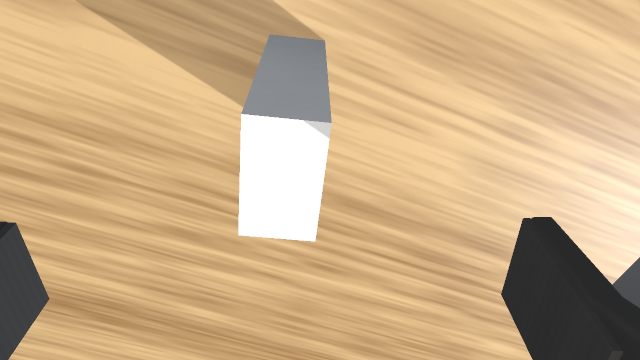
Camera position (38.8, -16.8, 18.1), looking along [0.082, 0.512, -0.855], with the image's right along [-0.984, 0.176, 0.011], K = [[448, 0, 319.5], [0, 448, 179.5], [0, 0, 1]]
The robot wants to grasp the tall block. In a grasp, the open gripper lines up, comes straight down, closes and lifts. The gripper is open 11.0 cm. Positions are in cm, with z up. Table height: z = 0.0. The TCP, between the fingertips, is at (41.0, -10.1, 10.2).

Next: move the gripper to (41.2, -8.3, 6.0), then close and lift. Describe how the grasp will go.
It's held firmly, and lifts cleanly.

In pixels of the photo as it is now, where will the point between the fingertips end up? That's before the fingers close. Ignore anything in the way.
(289, 216)

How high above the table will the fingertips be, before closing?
6.0 cm

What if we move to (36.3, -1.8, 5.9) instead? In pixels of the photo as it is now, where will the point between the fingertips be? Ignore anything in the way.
(445, 326)

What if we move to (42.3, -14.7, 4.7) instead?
(206, 15)

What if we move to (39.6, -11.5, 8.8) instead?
(321, 169)
